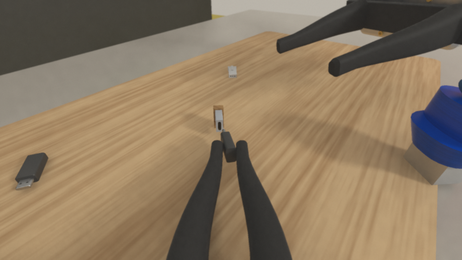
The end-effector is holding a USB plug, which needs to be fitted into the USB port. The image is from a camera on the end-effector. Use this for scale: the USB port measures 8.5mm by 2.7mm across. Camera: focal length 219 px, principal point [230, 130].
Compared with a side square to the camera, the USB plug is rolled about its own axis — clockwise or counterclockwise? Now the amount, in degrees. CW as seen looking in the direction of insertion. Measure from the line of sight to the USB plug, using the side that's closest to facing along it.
Hard to tell from this view: probably between 37° clockwise and 8° clockwise. A closer look or another angle would help.
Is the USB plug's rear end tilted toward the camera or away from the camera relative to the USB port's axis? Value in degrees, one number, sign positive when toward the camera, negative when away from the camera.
8
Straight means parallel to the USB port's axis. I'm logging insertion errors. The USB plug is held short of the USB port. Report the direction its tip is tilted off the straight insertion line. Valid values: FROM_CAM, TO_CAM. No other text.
FROM_CAM
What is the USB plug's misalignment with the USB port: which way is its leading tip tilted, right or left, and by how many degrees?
Left, 7 degrees
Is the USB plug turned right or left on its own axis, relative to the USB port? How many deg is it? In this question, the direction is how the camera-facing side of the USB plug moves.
Unclear from this view: probably between 12° left and 17° right. A closer look or another angle would help.
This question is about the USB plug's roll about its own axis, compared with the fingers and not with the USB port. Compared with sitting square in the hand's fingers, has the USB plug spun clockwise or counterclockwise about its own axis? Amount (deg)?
Hard to tell from this view: probably between 20° clockwise and 9° counterclockwise. A closer look or another angle would help.
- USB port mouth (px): [219, 126]
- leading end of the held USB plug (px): [223, 133]
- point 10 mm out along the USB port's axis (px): [220, 133]
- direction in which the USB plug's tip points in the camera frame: [-0.20, -0.47, 0.86]
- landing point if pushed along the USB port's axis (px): [222, 125]
